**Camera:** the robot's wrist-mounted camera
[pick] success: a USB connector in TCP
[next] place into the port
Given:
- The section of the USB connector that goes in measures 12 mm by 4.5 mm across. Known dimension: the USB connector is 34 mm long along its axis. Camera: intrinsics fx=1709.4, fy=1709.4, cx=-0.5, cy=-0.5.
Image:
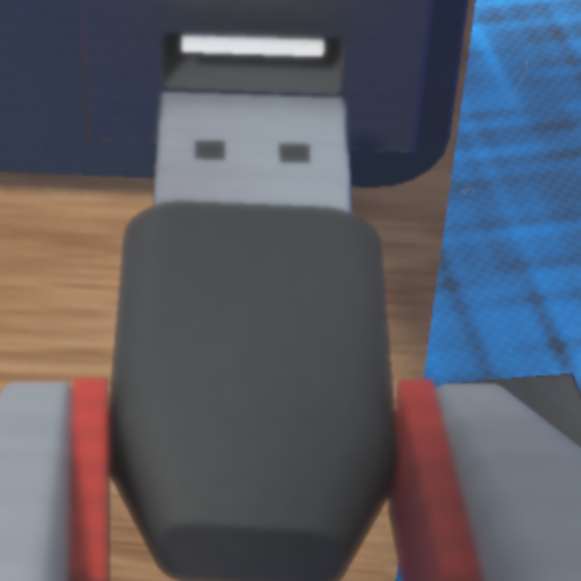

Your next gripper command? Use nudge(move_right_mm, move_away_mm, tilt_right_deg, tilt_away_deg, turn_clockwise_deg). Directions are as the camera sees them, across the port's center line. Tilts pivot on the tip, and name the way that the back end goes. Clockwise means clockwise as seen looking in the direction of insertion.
nudge(0.0, 0.0, 0, 0, 0)

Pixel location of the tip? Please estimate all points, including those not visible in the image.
[251, 118]

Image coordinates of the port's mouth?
[251, 63]

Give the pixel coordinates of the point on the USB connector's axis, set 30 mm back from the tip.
[250, 495]

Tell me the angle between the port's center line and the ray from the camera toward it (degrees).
39°

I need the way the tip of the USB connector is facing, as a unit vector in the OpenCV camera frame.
[0.12, -0.61, 0.79]

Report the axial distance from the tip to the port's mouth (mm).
6 mm

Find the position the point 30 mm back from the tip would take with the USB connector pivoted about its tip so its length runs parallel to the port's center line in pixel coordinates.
[246, 495]

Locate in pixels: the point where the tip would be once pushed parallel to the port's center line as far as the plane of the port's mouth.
[251, 63]
